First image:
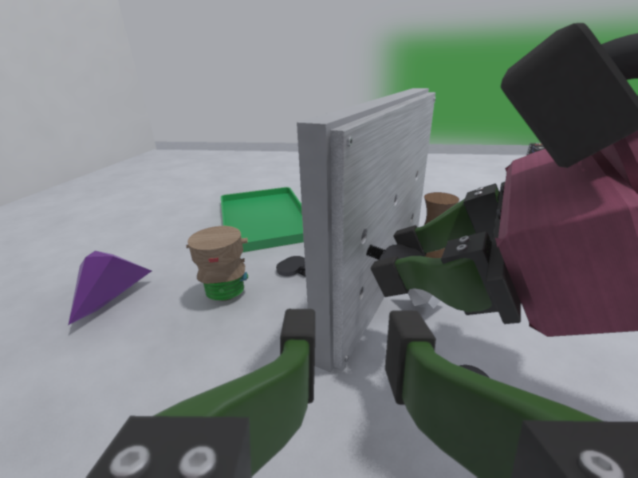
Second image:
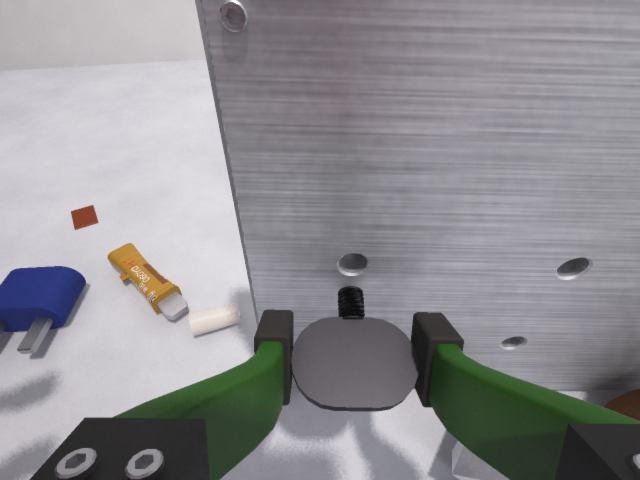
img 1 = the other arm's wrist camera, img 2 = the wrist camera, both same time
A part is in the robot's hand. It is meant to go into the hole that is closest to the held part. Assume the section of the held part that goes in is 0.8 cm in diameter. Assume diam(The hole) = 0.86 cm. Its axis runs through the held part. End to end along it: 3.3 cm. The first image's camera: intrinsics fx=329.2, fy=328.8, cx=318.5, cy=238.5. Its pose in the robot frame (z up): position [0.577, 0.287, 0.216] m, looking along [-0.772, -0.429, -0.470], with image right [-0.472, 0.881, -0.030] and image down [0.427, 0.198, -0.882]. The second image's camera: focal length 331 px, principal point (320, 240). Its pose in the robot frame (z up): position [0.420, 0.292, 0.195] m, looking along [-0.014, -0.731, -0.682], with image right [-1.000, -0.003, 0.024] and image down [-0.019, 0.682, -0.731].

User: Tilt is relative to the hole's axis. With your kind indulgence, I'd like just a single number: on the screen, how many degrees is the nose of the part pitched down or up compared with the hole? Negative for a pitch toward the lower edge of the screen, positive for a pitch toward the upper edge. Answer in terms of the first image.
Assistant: +7.9°

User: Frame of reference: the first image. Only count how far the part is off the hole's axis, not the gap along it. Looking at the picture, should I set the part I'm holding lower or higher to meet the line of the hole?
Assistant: higher

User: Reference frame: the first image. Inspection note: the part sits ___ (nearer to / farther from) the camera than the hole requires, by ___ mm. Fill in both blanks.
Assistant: Farther from, 4 mm

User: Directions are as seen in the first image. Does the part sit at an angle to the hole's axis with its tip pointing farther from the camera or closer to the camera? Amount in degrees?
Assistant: 4.2 deg closer

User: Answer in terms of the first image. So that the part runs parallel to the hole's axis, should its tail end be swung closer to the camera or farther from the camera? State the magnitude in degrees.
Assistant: 4.2 deg closer
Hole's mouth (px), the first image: (364, 236)
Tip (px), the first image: (368, 249)
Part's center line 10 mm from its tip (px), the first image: (383, 255)
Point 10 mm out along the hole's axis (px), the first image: (380, 239)
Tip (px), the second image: (350, 291)
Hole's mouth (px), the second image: (353, 265)
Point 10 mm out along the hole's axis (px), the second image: (355, 291)
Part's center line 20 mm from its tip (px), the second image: (353, 357)
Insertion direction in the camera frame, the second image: [0.00, -0.68, 0.73]
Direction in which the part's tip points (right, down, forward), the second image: [0.01, -0.79, 0.62]
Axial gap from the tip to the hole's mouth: 3 mm
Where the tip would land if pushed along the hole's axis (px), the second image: (349, 283)
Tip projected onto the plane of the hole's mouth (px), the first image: (363, 248)

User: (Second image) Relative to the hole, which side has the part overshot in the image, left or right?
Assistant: Left

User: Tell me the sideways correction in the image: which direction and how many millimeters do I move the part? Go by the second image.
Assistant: Right, 2 mm

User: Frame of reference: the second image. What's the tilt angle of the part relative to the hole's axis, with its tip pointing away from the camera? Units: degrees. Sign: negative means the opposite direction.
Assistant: -8.8

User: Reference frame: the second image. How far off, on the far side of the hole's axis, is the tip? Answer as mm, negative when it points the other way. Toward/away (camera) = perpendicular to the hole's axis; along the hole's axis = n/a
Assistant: 9

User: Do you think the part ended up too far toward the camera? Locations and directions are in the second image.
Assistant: No
